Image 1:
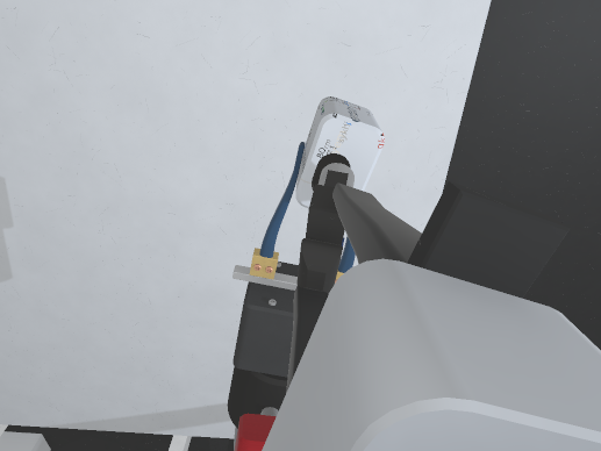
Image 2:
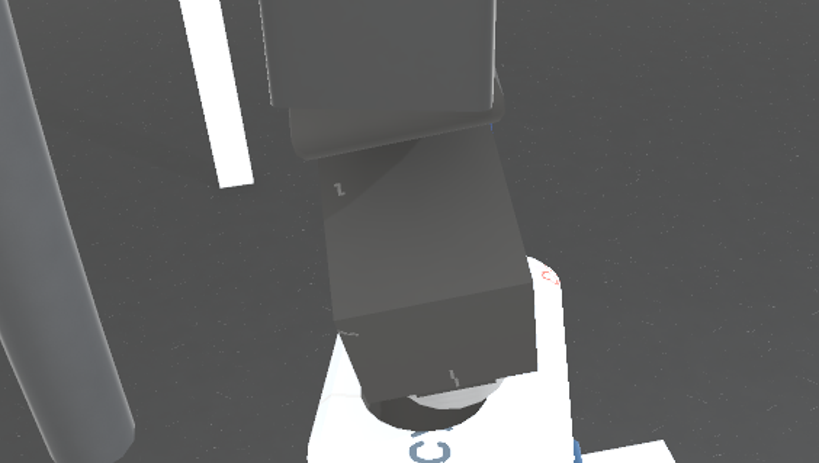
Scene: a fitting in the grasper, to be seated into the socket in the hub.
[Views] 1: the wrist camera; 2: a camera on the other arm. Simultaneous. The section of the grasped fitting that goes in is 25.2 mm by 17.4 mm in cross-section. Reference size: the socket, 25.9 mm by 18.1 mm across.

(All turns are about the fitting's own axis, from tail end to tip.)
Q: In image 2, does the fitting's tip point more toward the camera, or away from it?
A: Away
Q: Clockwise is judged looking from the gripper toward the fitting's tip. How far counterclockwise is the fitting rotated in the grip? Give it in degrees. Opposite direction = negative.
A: +11.3
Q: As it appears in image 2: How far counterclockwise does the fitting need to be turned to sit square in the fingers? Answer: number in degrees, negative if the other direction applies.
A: -11.3
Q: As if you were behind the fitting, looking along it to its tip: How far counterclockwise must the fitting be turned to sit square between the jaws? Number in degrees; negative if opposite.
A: -11.3
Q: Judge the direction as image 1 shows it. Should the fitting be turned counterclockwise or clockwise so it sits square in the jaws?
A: Clockwise
